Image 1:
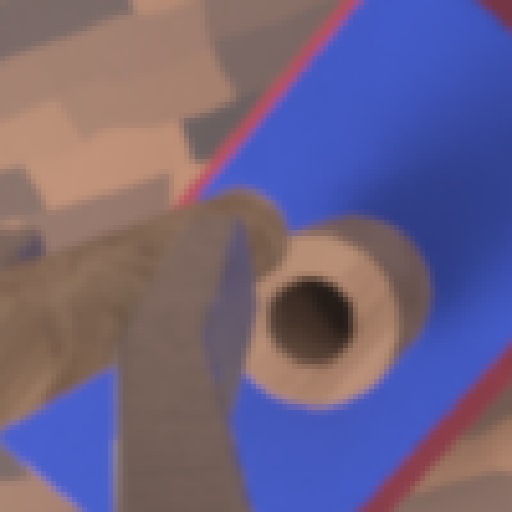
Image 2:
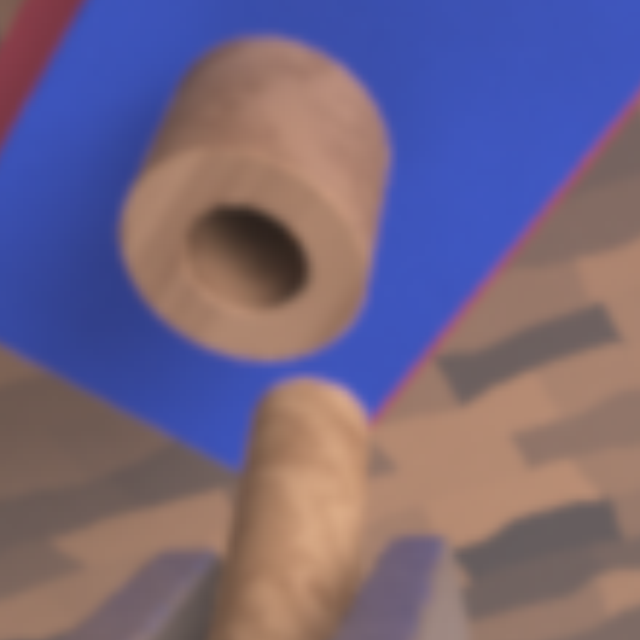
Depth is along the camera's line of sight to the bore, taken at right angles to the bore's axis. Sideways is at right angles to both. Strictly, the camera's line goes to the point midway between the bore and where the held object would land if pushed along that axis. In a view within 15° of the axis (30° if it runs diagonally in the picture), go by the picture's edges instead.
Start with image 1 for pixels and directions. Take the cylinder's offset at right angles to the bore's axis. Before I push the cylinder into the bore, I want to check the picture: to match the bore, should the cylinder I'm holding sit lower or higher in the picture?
lower
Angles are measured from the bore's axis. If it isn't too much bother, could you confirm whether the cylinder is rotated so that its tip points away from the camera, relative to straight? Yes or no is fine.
No
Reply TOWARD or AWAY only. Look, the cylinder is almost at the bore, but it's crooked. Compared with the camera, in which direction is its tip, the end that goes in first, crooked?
TOWARD
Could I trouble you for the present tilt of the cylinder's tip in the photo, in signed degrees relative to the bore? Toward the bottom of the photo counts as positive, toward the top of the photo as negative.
-2°
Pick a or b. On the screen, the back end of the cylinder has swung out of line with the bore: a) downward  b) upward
a
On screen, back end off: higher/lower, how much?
Lower, 2°
